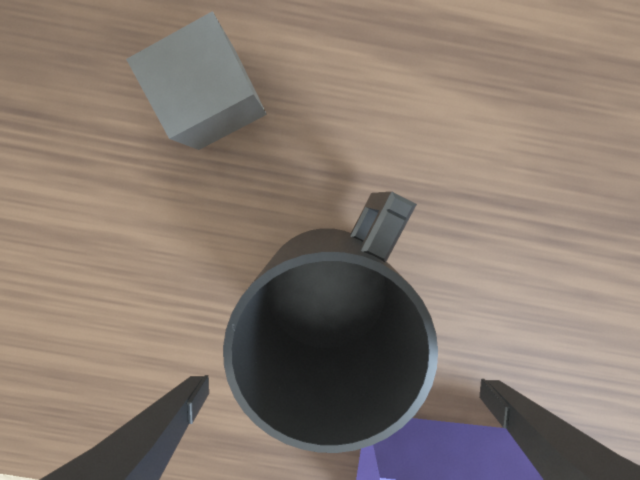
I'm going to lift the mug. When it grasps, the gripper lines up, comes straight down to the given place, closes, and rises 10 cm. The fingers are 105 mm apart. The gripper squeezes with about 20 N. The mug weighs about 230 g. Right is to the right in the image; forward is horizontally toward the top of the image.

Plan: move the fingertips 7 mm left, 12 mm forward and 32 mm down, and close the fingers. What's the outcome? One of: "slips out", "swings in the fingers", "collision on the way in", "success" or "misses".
success

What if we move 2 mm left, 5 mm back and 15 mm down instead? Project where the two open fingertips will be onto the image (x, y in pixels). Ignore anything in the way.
(217, 372) and (455, 376)

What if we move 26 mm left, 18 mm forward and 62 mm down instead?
(202, 290) and (382, 292)

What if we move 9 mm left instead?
(185, 383) and (455, 386)

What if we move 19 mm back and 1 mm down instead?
(212, 426) and (475, 429)

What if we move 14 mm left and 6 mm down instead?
(181, 374) and (438, 378)

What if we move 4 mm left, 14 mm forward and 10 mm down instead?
(206, 337) and (459, 341)
